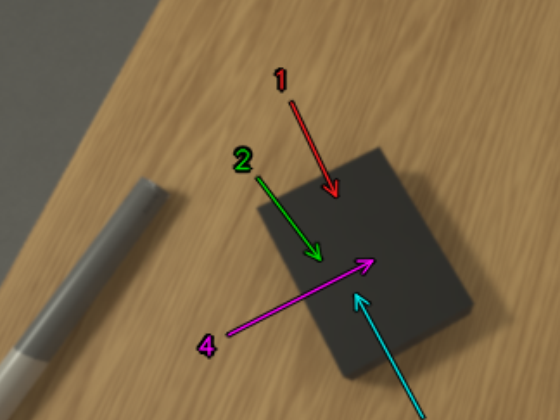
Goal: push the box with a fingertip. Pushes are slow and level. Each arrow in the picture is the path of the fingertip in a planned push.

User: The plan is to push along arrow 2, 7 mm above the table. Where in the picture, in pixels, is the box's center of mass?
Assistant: (365, 262)

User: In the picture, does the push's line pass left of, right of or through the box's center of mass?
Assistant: Left of it

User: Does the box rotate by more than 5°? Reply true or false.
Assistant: true
